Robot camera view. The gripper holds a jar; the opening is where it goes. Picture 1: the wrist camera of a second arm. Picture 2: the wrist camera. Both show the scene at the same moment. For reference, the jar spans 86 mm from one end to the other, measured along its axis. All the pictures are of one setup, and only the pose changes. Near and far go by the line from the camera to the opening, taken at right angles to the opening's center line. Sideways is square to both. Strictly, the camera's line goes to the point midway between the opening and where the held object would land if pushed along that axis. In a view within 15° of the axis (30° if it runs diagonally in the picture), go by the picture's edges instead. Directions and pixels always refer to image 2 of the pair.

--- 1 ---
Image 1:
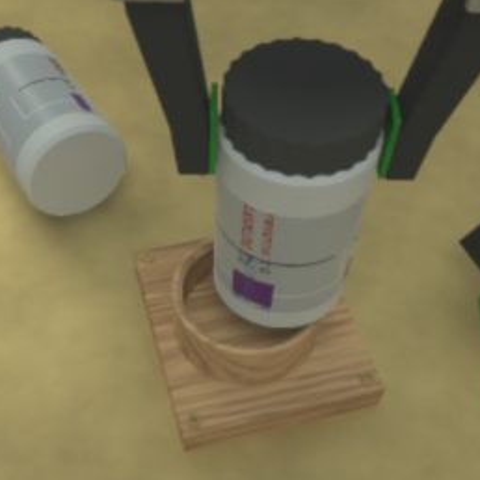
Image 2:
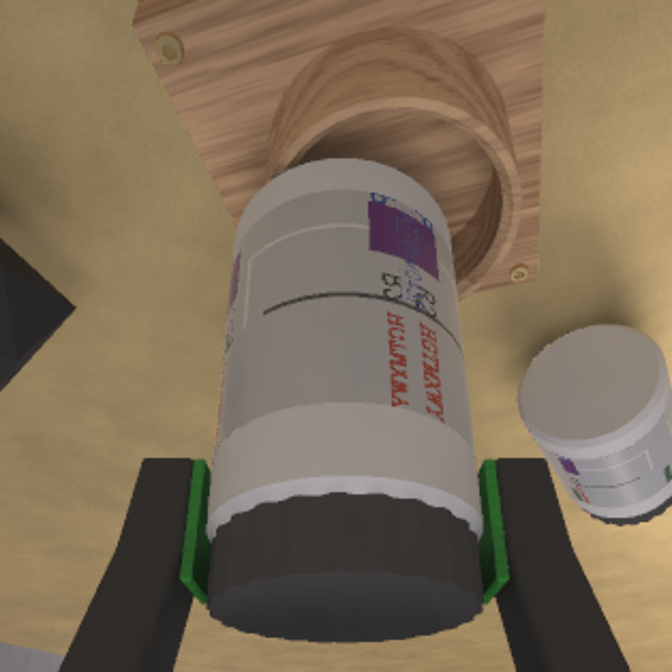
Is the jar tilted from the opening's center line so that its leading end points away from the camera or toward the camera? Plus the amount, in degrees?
0°
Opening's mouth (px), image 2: (390, 232)

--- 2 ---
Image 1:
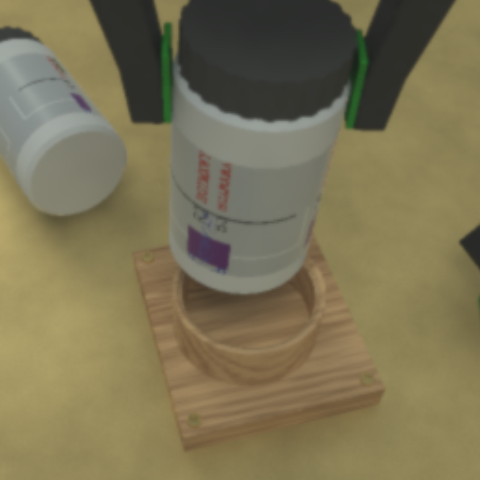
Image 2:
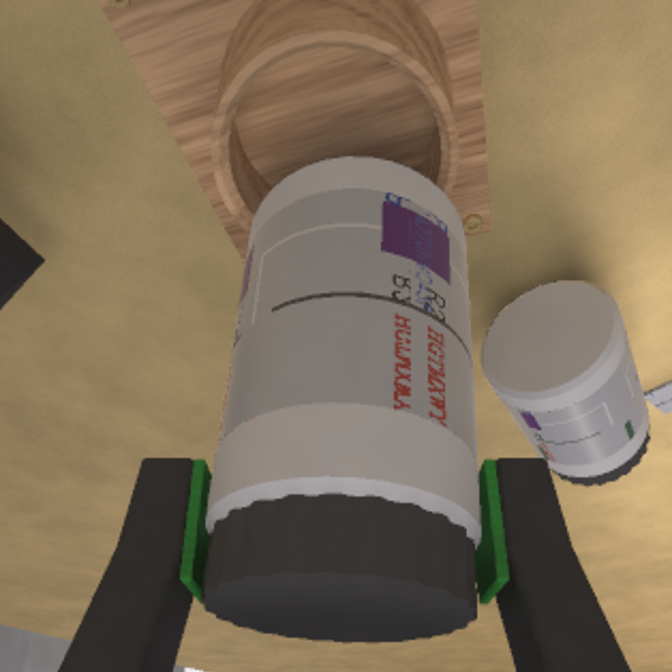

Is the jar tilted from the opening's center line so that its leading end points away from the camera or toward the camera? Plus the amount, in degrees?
0°
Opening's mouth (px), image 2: (335, 172)

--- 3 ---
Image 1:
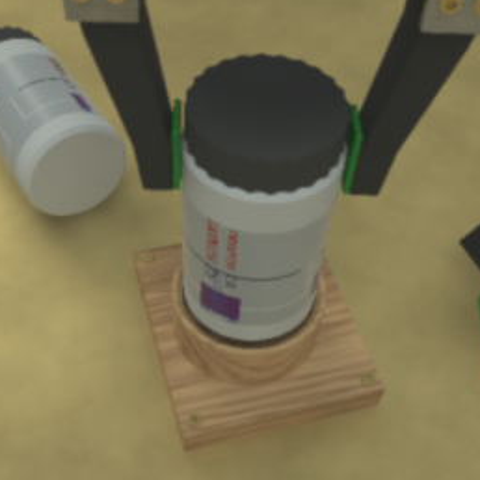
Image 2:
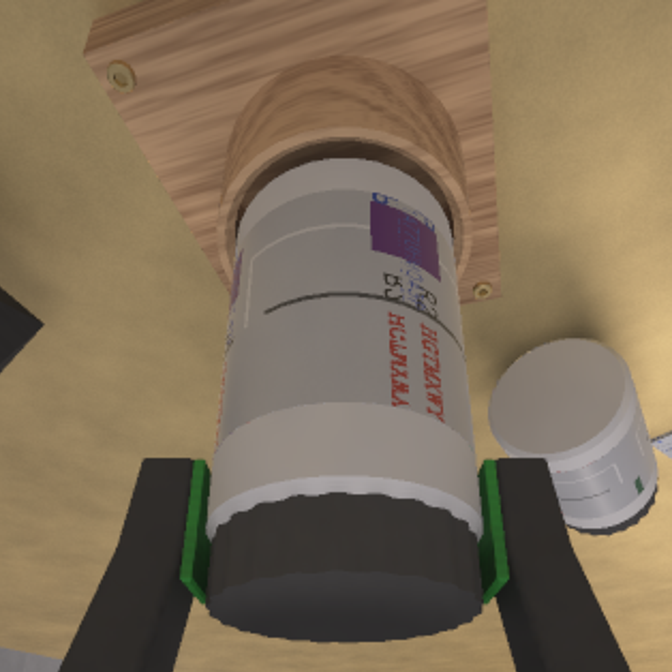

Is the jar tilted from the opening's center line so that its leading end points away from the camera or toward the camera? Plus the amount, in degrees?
0°
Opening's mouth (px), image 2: (344, 254)

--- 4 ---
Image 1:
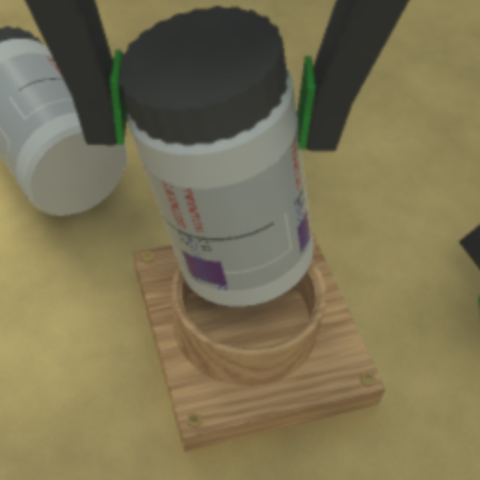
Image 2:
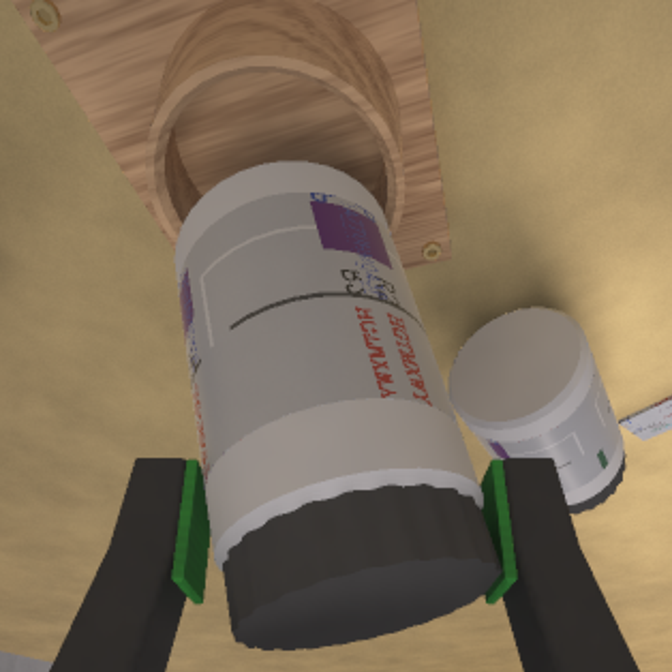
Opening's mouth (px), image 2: (277, 200)

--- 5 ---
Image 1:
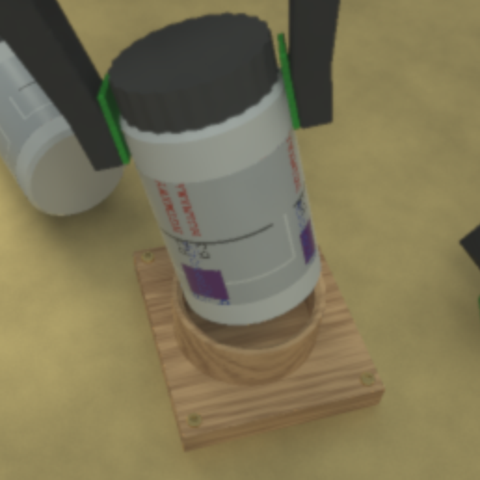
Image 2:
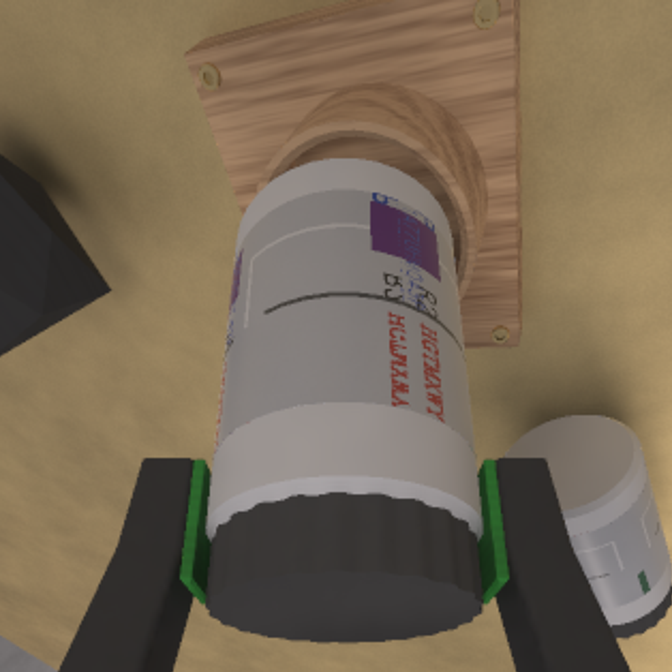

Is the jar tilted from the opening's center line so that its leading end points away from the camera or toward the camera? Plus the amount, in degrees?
Toward, 5°
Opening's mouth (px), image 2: (360, 250)

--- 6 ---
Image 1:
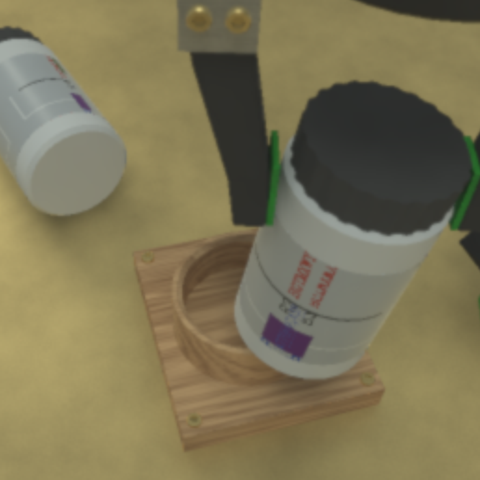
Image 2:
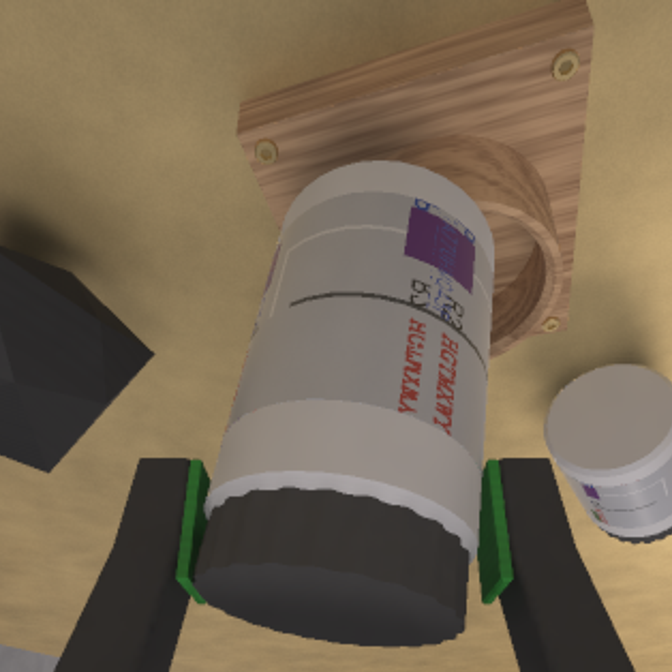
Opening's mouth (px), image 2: (447, 300)
